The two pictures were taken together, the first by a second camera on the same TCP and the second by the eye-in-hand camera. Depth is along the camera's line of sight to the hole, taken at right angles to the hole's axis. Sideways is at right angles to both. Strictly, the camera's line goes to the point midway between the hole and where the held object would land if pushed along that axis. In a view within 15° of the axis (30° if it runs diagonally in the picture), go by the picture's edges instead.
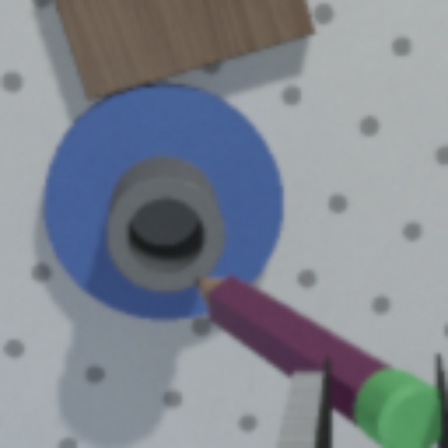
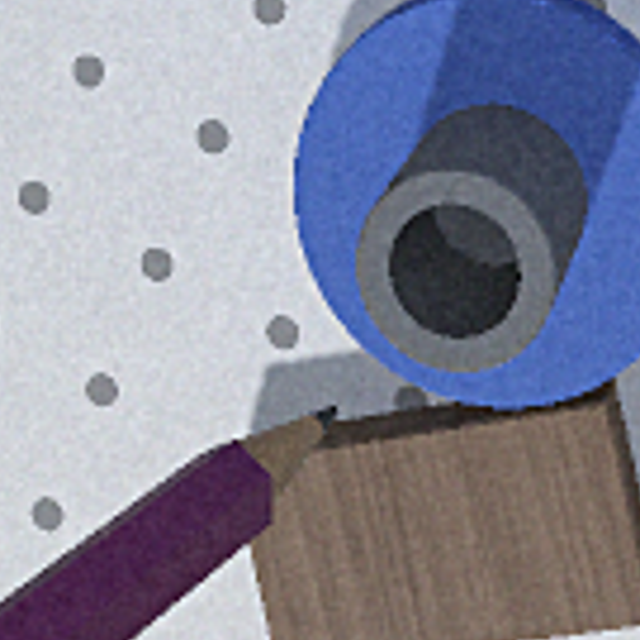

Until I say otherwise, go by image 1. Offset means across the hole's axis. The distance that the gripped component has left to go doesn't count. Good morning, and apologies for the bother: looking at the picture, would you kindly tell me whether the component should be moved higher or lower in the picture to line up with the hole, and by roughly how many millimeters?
Lower, by 1 mm
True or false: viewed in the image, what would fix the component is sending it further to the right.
False
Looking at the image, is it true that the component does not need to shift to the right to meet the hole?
Yes
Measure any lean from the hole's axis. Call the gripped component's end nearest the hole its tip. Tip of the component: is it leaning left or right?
Left.
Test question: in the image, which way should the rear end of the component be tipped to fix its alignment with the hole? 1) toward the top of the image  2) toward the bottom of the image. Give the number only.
2
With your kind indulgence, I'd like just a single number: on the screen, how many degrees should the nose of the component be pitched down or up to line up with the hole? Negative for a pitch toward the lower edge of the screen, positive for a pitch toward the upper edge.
+2°
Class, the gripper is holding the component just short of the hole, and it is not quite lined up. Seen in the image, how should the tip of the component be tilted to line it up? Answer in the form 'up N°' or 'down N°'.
up 2°
